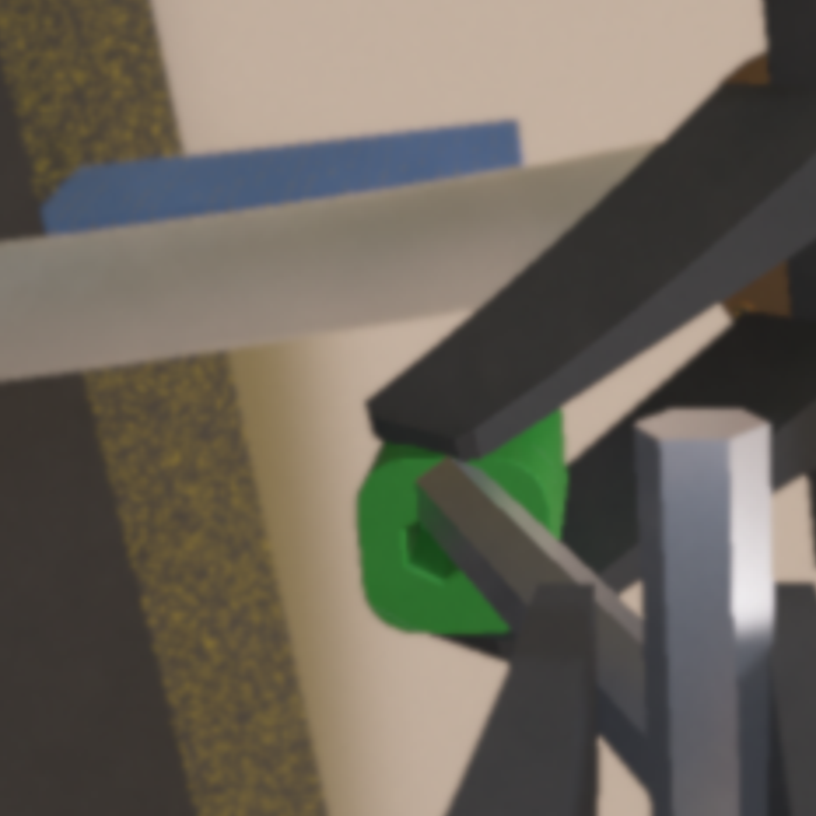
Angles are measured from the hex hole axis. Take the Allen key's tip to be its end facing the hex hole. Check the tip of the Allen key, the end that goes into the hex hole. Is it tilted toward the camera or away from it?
Away from it

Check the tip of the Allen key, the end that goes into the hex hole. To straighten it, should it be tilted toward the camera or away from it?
Toward the camera

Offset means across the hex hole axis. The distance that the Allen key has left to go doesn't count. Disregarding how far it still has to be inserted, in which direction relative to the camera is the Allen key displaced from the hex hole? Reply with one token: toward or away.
toward

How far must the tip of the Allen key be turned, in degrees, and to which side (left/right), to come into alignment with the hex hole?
19 degrees, right
